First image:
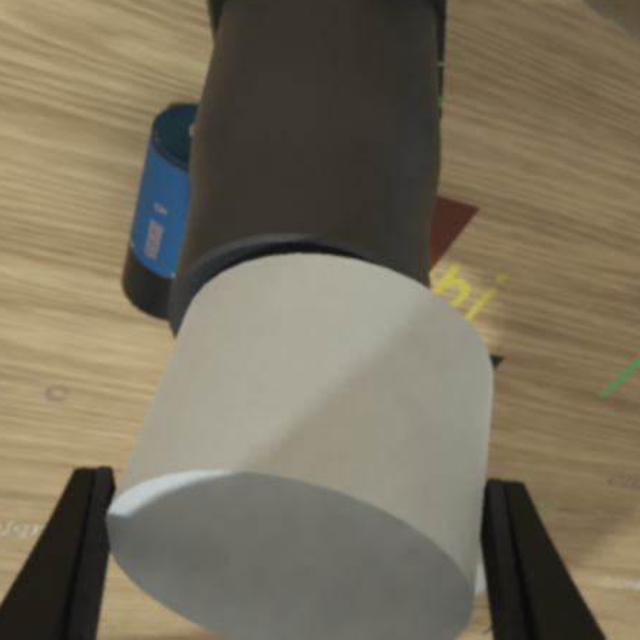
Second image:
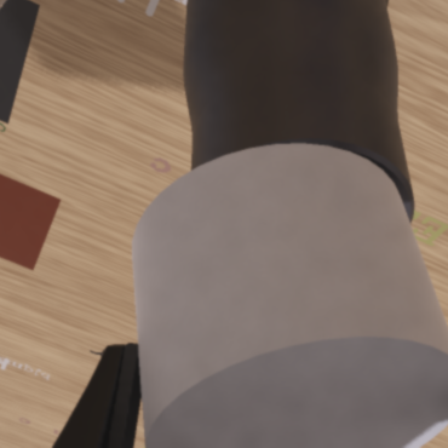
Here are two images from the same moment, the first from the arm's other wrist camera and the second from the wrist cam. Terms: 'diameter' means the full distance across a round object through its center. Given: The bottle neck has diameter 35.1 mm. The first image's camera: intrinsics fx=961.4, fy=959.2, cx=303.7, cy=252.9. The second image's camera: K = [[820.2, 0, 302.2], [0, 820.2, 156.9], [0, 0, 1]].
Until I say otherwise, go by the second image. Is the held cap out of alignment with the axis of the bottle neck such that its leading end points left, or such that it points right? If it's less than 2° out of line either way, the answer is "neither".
left
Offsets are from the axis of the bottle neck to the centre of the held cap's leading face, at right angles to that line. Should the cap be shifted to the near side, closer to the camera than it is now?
No
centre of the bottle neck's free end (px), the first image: [298, 331]
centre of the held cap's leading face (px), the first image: [334, 364]
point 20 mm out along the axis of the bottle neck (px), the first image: [284, 461]
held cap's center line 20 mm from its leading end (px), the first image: [303, 497]
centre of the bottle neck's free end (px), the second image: [302, 221]
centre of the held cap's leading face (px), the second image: [270, 238]
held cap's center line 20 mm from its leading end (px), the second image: [295, 355]
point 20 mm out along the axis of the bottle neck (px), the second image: [311, 334]
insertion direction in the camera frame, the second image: [-0.06, -0.72, 0.69]
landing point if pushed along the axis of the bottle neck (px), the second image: [269, 217]
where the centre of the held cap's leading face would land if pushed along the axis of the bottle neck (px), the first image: [336, 340]
